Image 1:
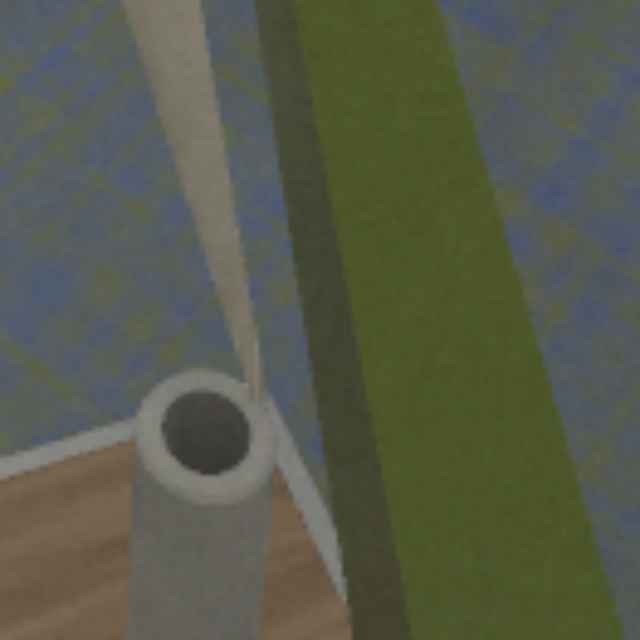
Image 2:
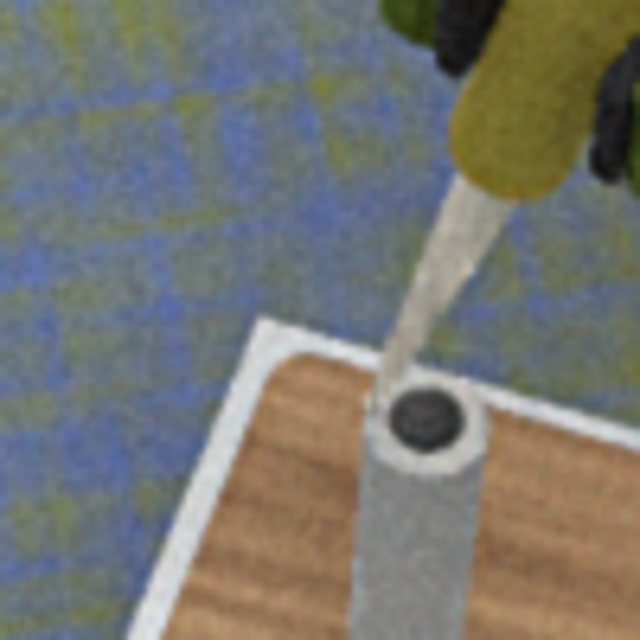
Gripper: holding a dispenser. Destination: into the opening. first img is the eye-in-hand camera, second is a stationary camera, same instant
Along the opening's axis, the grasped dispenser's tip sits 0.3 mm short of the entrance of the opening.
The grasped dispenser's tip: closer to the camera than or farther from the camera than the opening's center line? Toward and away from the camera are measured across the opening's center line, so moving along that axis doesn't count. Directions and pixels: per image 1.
farther

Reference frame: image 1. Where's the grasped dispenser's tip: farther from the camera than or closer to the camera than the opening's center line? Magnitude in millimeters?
farther, 2.9 mm

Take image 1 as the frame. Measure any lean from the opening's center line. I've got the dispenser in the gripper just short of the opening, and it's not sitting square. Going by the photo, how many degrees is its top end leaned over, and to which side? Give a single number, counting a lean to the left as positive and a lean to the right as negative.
12°

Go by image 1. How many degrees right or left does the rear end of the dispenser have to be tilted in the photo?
12° right.

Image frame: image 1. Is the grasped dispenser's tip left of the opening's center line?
no

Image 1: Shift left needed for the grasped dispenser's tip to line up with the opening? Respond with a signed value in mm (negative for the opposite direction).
3.3
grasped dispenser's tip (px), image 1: [259, 398]
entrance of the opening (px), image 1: [206, 431]
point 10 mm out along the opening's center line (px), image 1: [213, 333]
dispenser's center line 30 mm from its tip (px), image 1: [183, 89]
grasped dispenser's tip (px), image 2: [368, 411]
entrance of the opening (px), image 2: [426, 419]
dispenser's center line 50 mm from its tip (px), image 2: [528, 109]
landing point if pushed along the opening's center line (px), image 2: [368, 413]
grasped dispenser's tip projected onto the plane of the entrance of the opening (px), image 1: [259, 400]
